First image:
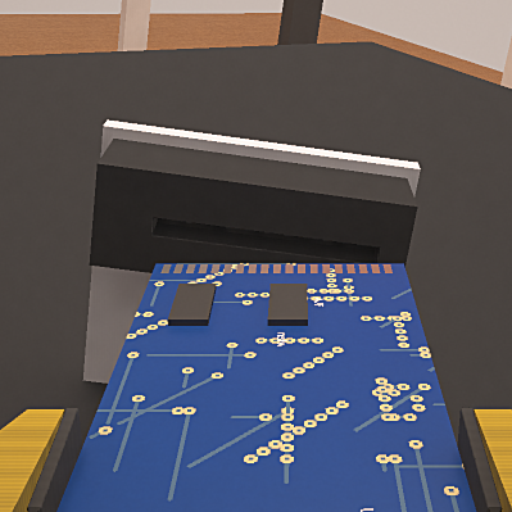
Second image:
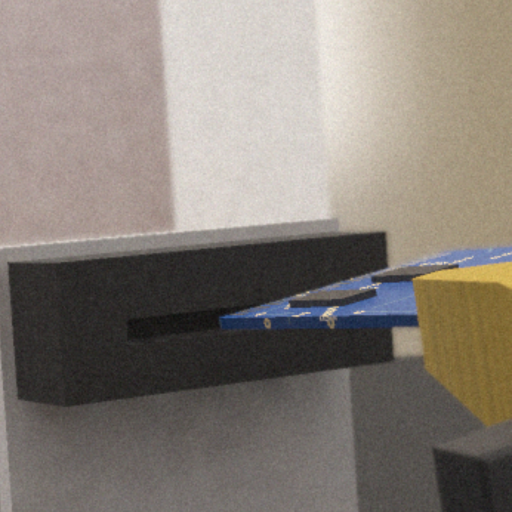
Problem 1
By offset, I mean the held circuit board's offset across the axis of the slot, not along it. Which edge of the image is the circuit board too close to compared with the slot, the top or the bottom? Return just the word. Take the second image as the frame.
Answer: top
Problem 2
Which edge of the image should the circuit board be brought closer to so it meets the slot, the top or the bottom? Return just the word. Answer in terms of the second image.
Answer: bottom
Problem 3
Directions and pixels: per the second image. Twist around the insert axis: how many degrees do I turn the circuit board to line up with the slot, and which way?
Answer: 8°, clockwise
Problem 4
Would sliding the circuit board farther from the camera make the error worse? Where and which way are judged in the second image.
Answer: Yes
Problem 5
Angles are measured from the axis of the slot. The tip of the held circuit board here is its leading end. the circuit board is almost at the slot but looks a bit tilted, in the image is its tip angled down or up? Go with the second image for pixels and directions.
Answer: its tip is angled down.
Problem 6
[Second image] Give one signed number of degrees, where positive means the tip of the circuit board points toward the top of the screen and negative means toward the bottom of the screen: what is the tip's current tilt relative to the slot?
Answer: -2
